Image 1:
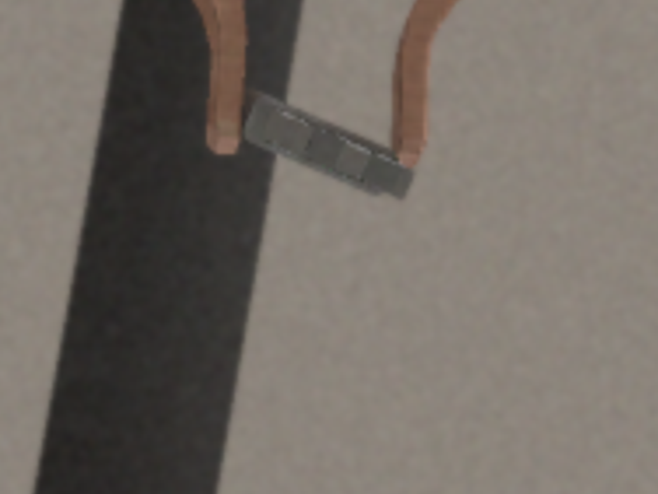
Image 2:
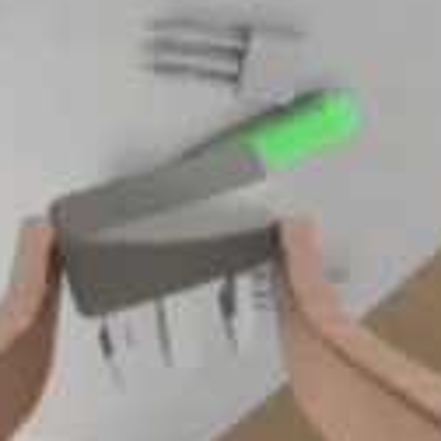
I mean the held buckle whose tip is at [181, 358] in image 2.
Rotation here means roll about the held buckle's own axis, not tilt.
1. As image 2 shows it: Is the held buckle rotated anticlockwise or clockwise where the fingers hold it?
Anticlockwise
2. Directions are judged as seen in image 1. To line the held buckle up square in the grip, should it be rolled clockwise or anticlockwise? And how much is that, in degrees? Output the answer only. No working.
Anticlockwise, 18°
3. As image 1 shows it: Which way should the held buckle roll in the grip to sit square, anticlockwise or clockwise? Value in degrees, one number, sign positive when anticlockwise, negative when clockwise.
18
